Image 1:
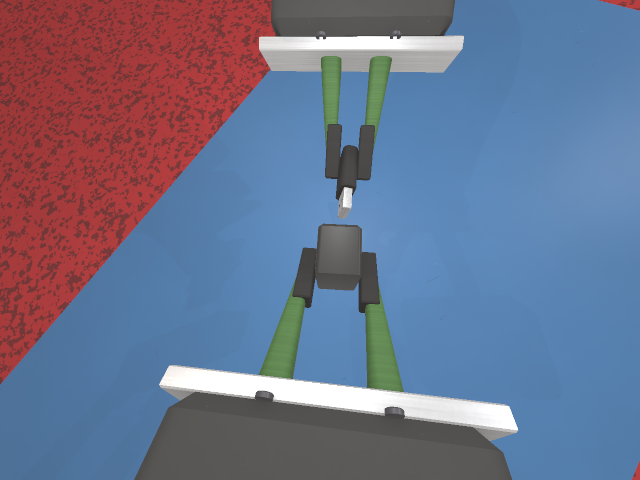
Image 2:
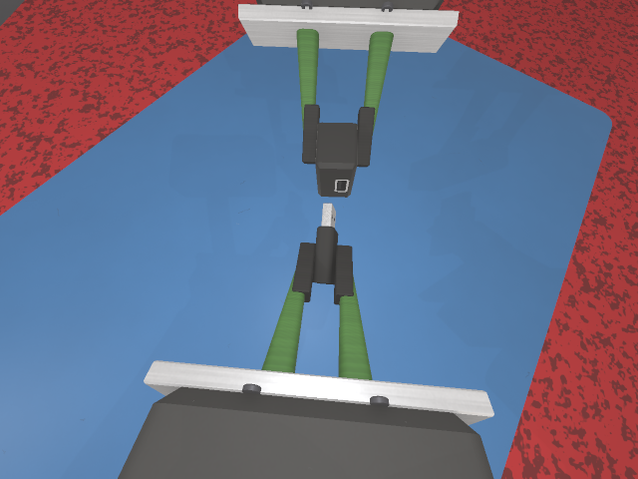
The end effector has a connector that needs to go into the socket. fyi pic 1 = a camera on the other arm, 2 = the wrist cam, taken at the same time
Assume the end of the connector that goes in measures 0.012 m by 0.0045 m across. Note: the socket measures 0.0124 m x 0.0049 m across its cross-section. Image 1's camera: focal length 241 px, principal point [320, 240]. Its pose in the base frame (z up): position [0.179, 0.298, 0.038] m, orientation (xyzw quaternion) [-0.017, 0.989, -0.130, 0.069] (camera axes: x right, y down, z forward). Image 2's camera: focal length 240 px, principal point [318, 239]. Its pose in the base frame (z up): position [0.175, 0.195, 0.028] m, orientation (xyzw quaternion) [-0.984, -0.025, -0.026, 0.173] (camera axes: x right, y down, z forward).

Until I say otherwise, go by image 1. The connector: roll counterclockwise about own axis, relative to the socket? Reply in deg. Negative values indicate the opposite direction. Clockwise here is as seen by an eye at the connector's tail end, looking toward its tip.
11
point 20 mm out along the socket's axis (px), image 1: [333, 204]
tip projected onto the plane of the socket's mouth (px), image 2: [330, 183]
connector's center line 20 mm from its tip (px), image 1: [346, 181]
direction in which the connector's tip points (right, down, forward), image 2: [0.08, -0.98, 0.21]
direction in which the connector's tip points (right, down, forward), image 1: [-0.10, 0.92, -0.38]
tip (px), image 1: [344, 213]
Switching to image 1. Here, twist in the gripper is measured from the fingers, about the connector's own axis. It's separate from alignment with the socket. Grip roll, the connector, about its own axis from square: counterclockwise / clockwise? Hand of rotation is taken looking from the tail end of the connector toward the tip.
counterclockwise
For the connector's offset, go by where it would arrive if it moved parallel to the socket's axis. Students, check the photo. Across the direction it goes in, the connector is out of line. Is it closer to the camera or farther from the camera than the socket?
Closer
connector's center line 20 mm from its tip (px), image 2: [326, 246]
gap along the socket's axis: 13.3 mm
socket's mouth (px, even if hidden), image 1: [331, 238]
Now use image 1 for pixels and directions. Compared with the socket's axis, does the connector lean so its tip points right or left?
left
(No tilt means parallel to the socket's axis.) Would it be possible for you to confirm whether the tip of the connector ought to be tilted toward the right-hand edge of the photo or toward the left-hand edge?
It ought to be tilted toward the right-hand edge.
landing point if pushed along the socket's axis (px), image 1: [343, 236]
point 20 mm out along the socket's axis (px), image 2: [340, 222]
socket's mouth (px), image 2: [341, 186]
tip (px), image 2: [329, 207]
